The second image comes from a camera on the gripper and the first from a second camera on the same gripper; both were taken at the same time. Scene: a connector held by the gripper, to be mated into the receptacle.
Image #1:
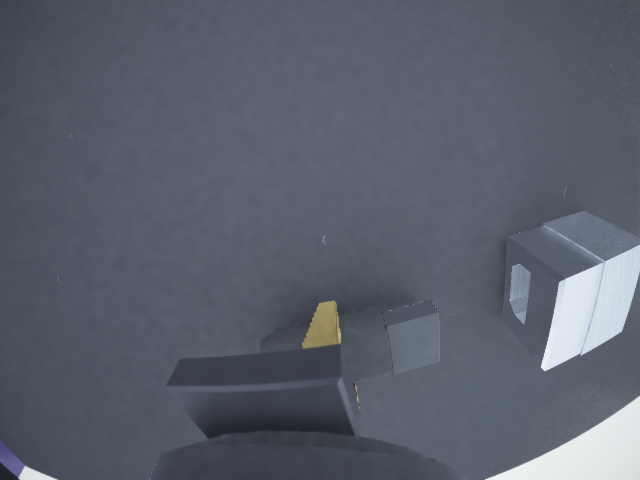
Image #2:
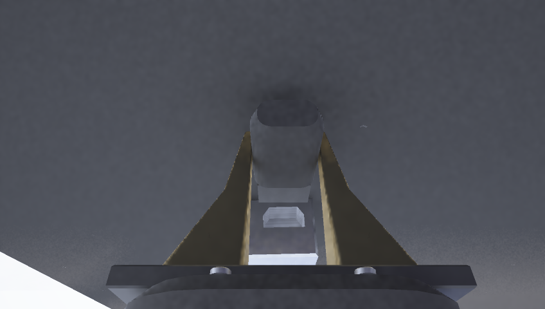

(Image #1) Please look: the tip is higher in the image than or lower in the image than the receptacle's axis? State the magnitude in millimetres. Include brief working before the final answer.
Tip at (434, 327), receptacle at (519, 292)
Gap along the axis ≈ 34.7 mm
Pushed straight in, it lands at (522, 298)
Its miss has a component of 7.1 px down in the image
Scale that way ≈ 2.77 px/mm
Offset = 7.1 / 2.77 = 2.6 mm
=> lower, 2.6 mm

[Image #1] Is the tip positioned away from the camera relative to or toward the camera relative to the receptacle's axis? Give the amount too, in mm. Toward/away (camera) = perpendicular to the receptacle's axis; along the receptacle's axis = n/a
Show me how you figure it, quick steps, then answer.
Image #1: tip at (434, 327), receptacle at (519, 292)
Image #2: tip at (282, 191), receptacle at (283, 216)
Let g be the gap along the axis, d the offset away from image #1's camera, and s the offset downward in image #1
s ≈ 2.5 mm
In image #1 it looks 29.8 mm out along the axis: 0.87 g + 0.49 d - 0.01 s = 29.8
In image #2 it looks -1.2 mm across the axis (right is positive): -0.74 d - 0.67 s = -1.2
Solving: g = 34.6 mm, d = -0.6 mm
=> toward, 0.6 mm

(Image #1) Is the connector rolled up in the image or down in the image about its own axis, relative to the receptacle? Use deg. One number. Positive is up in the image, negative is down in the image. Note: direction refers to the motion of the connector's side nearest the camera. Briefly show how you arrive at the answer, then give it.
Across its tip, its midline runs from (432, 301) to (434, 350)
Matched to the receptacle, that would run from (432, 301) to (435, 350)
So it's rolled about 1° down in the image
=> -1
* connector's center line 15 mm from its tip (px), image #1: (390, 339)
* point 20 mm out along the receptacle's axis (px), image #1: (471, 308)
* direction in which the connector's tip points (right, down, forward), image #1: [0.97, -0.23, -0.03]
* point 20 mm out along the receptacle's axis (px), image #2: (284, 200)
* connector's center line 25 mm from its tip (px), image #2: (284, 162)
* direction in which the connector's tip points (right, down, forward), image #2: [0.00, 0.55, 0.84]
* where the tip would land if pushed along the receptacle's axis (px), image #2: (281, 220)

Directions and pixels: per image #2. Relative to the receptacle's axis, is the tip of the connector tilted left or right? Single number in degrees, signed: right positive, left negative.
0
